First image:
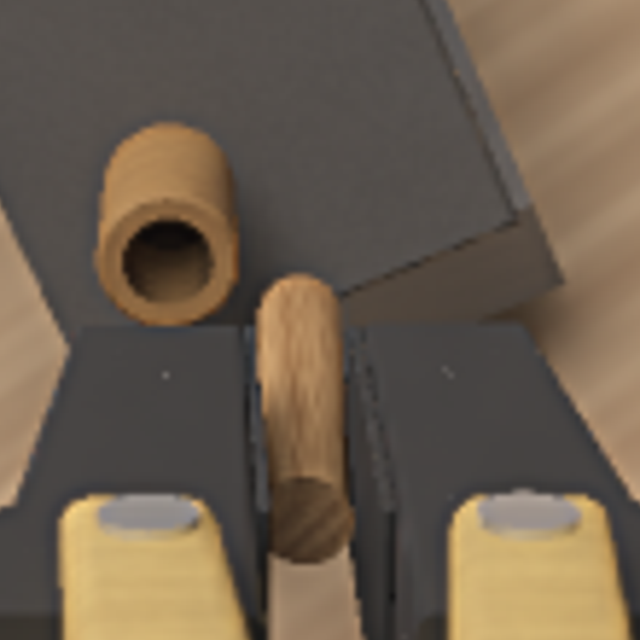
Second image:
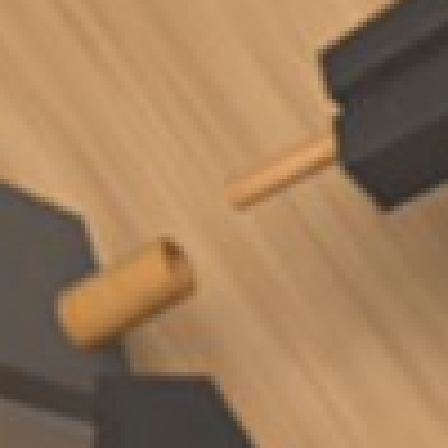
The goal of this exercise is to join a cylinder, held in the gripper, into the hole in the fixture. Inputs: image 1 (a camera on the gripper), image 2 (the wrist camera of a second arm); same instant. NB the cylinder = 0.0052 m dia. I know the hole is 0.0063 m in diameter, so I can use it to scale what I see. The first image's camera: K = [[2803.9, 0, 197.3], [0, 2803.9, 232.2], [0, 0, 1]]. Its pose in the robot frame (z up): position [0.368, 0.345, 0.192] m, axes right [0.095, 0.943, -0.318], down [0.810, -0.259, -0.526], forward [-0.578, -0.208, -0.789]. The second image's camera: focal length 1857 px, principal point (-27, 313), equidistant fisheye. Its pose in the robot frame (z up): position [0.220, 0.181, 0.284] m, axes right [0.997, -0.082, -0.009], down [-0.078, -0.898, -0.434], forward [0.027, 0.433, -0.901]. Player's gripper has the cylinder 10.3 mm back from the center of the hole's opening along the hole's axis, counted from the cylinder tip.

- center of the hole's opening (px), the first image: (168, 262)
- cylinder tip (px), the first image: (299, 313)
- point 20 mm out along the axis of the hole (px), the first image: (166, 357)
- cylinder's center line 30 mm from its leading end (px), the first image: (305, 501)
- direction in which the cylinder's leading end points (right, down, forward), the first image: [0.02, -0.32, 0.95]
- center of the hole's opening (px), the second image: (179, 264)
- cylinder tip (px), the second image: (232, 194)
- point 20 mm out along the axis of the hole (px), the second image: (291, 201)
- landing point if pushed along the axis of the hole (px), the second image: (177, 226)
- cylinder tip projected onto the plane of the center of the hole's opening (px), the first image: (294, 267)

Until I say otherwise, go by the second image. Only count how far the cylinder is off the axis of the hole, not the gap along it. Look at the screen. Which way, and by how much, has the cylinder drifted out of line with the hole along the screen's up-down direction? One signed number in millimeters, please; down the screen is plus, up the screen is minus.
-5.2 mm

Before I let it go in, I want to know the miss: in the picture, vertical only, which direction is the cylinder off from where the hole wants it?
Up

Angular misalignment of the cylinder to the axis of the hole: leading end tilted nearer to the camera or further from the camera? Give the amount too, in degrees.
0.0 degrees

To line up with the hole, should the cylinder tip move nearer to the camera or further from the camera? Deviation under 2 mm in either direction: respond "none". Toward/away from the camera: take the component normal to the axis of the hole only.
nearer

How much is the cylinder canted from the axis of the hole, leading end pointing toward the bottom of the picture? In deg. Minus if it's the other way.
-2.6

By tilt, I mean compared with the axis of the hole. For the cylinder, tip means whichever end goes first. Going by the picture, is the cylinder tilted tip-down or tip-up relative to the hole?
tip-up
